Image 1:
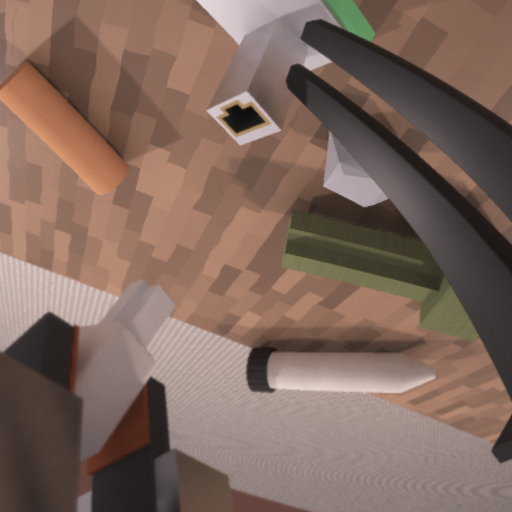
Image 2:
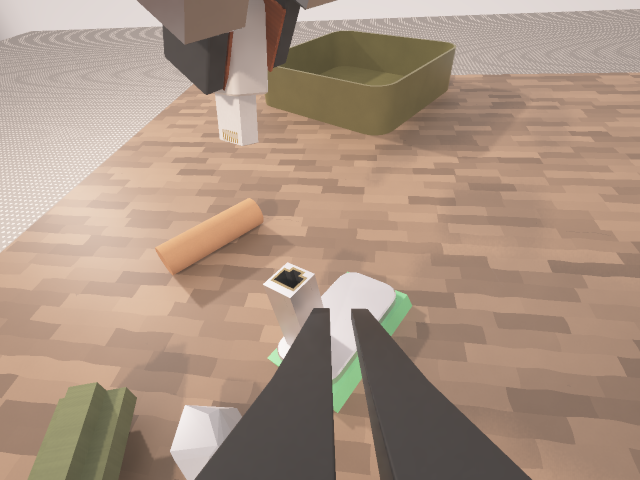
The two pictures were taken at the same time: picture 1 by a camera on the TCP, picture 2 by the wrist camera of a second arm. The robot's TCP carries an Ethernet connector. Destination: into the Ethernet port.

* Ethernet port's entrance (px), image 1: (243, 119)
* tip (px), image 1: (151, 297)
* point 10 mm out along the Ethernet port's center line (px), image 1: (233, 143)
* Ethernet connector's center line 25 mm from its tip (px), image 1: (92, 379)
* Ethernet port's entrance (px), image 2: (288, 279)
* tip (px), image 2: (239, 141)
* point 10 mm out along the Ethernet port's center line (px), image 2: (282, 261)
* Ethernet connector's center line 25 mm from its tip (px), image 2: (232, 55)
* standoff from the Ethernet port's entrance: 61.1 mm
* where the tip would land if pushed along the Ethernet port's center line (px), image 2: (284, 274)
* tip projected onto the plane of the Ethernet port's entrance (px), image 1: (232, 121)
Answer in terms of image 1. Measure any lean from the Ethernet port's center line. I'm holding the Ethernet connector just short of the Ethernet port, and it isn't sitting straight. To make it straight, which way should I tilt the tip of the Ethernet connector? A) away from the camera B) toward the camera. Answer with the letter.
B
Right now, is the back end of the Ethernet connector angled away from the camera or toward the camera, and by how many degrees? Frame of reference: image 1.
Toward the camera, 12 degrees
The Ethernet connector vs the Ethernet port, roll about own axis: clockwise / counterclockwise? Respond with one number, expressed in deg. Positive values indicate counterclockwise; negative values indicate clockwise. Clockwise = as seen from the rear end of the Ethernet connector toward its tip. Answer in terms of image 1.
0
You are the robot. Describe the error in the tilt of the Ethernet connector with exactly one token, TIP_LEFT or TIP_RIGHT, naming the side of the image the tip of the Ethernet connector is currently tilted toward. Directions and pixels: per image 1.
TIP_RIGHT
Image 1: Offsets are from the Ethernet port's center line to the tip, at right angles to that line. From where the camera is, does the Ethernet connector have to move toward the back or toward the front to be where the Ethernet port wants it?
front
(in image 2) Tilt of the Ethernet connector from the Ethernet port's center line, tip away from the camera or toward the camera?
toward
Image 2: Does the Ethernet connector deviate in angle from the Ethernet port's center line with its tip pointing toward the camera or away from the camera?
toward
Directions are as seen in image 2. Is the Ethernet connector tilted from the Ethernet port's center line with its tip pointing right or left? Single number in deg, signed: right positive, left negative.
-14
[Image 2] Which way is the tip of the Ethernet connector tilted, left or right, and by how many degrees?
Left, 14 degrees
